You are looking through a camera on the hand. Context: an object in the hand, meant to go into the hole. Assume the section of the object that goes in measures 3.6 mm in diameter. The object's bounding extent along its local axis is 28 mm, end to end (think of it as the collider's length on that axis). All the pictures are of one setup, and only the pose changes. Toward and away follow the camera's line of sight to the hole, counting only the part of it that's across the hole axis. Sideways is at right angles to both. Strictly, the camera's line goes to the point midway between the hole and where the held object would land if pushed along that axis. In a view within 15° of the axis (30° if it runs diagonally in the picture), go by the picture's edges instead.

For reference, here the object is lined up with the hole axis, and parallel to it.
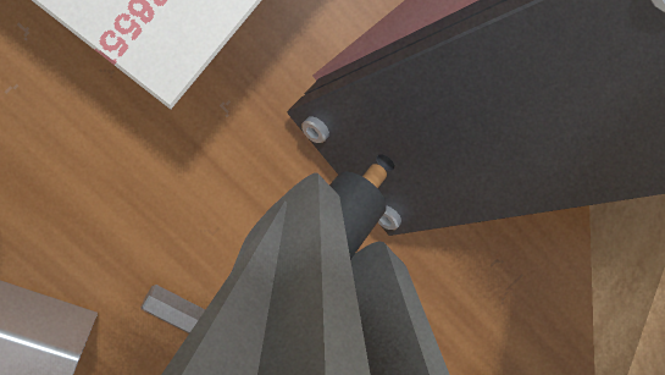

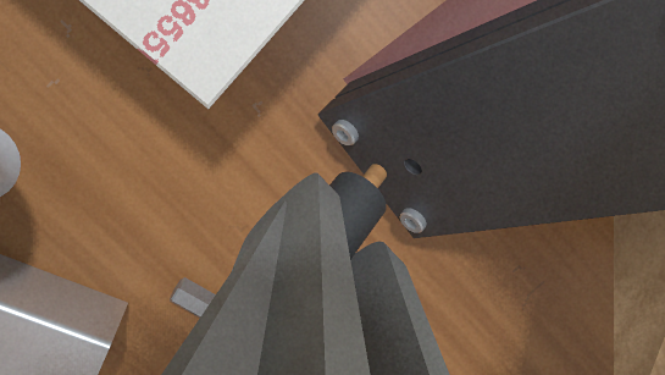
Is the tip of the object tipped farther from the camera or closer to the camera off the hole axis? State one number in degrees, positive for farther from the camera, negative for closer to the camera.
1
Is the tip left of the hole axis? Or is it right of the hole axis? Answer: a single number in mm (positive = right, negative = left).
-4.4
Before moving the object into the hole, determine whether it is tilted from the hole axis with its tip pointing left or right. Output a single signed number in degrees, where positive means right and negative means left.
-2
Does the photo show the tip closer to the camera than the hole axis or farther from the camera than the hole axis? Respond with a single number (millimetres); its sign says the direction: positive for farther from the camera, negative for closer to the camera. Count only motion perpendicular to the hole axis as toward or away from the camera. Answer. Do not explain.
-1.6
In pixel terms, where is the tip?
[378, 170]
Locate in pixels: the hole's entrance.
[412, 166]

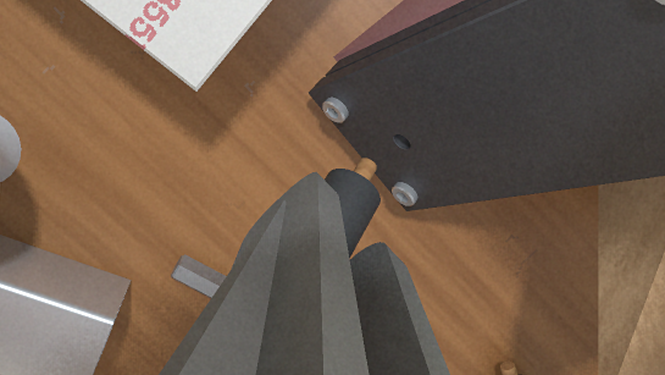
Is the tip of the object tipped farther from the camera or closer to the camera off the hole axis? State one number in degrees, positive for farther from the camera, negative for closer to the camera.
5
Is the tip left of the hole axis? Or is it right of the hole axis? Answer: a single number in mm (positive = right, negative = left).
-2.2
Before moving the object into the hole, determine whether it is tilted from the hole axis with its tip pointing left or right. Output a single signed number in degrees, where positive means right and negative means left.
-7
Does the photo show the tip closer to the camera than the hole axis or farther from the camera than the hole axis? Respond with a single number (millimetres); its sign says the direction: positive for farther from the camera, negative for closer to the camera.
-2.1
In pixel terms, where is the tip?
[368, 164]
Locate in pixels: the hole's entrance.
[401, 142]

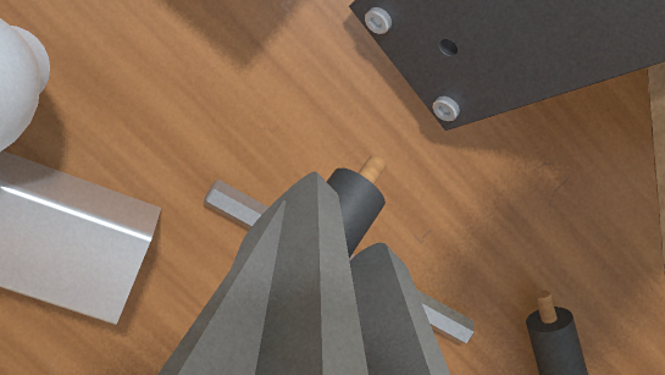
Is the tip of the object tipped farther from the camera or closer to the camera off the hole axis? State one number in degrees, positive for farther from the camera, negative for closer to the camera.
-10
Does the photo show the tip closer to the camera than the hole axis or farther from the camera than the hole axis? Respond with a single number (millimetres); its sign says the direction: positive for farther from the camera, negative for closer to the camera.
8.1
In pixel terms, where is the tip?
[378, 161]
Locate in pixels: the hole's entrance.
[448, 47]

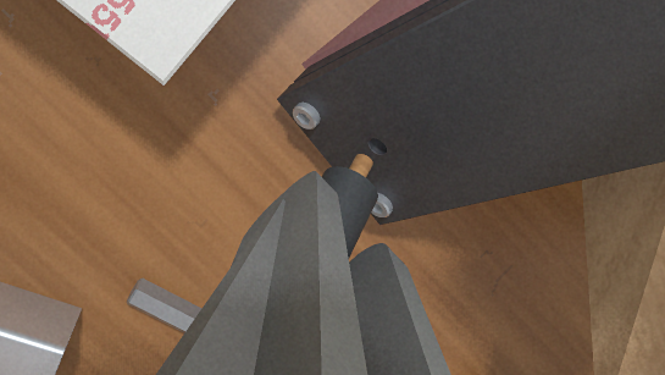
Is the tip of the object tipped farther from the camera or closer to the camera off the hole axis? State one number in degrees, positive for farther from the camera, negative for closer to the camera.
-3
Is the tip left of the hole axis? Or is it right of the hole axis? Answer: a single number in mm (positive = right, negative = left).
-0.4
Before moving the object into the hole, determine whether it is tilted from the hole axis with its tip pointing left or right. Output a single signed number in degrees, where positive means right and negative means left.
-8
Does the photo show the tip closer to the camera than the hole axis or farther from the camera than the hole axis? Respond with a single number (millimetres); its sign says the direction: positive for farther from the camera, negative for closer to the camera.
1.8
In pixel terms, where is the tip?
[364, 160]
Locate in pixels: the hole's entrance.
[377, 146]

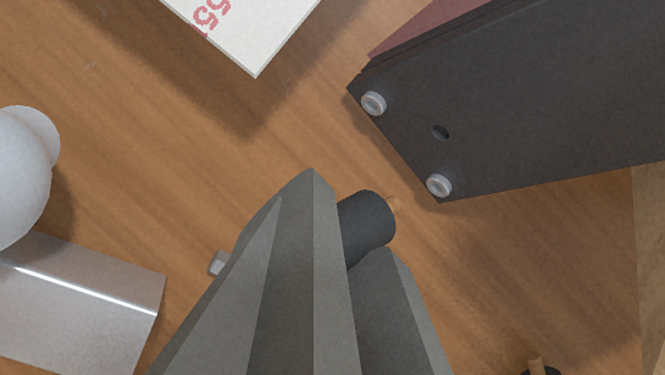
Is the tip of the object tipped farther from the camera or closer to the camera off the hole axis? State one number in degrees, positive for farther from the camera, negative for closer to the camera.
13
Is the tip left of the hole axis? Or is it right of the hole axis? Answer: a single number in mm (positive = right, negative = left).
1.1
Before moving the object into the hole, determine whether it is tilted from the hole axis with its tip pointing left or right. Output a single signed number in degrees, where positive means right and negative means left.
16
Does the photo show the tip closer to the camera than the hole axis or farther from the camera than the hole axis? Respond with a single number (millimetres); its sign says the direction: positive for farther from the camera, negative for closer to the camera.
0.7
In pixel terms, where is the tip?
[394, 204]
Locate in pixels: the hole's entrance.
[440, 132]

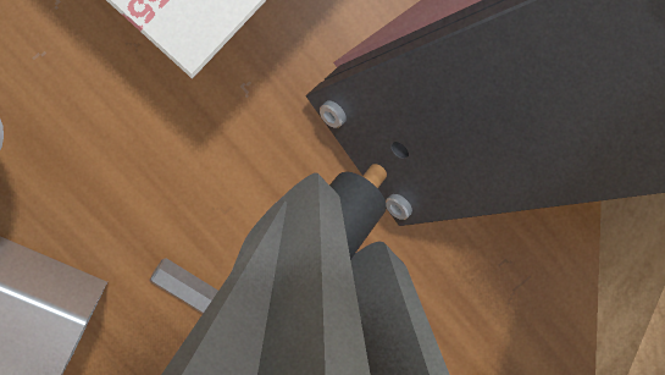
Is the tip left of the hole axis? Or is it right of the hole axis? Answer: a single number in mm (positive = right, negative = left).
-0.2
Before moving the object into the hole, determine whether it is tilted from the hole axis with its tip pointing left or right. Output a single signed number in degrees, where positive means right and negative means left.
-4
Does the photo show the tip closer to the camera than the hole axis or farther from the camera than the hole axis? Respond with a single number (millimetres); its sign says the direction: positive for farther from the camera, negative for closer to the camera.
1.0
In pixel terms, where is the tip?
[378, 170]
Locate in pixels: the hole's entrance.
[399, 150]

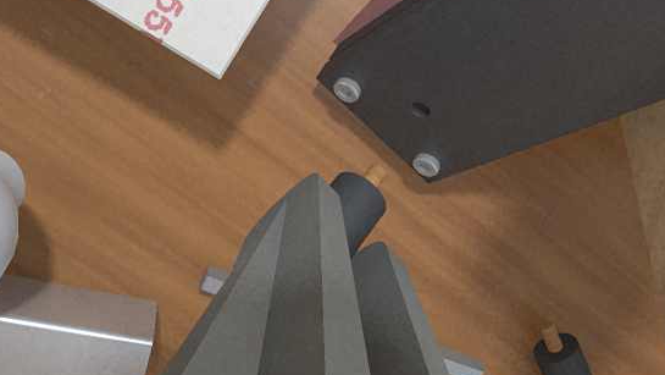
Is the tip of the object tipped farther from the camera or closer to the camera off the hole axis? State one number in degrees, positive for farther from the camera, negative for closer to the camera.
0
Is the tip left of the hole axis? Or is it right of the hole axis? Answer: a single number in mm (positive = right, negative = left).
-1.4
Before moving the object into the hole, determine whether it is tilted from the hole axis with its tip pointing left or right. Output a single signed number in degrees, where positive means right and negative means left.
8
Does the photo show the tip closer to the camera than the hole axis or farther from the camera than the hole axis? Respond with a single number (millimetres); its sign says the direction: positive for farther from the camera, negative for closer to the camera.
2.8
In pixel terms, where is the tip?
[378, 170]
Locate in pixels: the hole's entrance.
[420, 109]
